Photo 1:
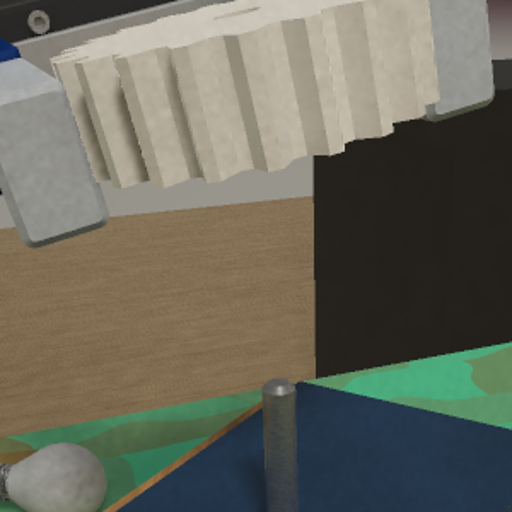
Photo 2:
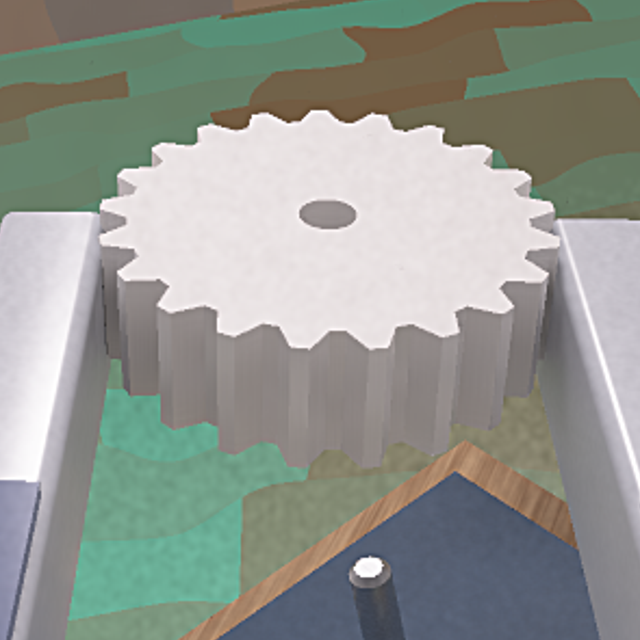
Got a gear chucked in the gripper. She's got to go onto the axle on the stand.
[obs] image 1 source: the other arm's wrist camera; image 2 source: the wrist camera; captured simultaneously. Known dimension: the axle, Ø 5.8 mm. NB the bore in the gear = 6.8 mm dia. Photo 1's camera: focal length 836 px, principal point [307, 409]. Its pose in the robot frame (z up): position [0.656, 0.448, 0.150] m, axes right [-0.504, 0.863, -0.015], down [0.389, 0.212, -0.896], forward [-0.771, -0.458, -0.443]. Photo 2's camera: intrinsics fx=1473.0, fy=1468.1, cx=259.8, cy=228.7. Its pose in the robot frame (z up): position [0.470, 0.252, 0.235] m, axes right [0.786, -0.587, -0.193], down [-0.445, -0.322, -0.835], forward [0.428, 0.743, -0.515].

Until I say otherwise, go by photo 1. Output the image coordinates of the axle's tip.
[278, 382]
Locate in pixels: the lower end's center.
[262, 127]
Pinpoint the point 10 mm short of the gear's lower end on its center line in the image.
[246, 56]
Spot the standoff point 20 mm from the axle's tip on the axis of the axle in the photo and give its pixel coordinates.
[274, 268]
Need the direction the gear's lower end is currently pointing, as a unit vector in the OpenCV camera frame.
[0.20, 0.84, 0.50]
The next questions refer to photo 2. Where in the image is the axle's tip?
[368, 567]
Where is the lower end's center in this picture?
[323, 324]
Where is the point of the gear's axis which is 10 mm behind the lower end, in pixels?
[326, 255]
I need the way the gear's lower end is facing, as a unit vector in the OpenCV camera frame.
[-0.01, 0.85, 0.52]
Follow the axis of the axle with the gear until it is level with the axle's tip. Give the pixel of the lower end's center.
[376, 570]
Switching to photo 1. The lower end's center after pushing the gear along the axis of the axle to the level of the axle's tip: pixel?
[271, 381]
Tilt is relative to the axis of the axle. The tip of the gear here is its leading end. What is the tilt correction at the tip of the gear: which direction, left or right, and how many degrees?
Left, 11°
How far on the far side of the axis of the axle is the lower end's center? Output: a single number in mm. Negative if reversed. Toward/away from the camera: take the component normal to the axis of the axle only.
0.4
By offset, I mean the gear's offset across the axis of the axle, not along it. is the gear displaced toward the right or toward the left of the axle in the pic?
toward the left
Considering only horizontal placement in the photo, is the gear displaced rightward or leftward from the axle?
It's displaced leftward.
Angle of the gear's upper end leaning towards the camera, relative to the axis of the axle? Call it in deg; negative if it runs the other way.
4
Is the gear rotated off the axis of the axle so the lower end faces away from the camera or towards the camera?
Away
